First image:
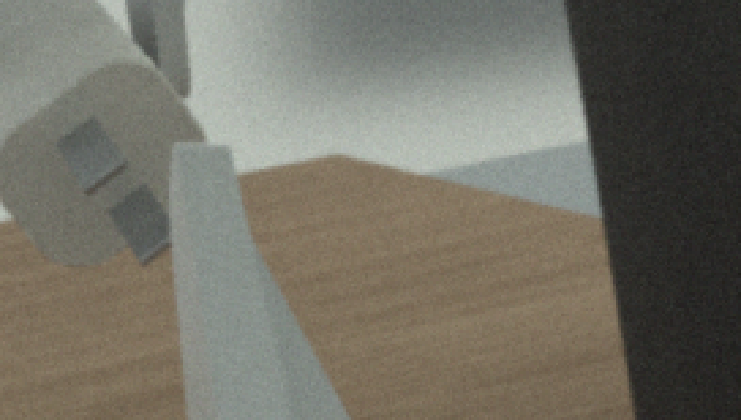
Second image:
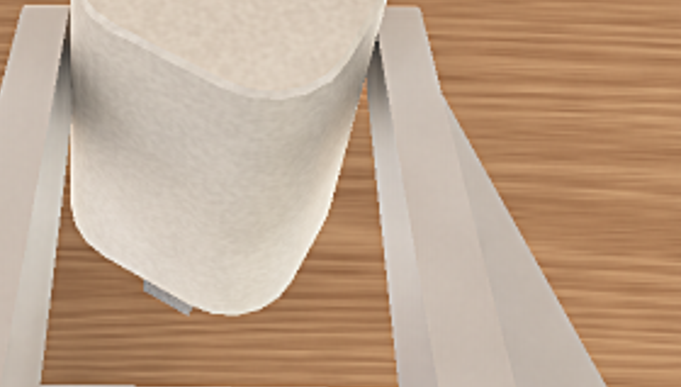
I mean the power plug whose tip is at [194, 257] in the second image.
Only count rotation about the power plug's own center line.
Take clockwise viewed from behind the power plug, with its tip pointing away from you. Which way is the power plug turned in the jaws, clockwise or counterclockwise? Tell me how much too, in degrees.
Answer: 29 degrees clockwise
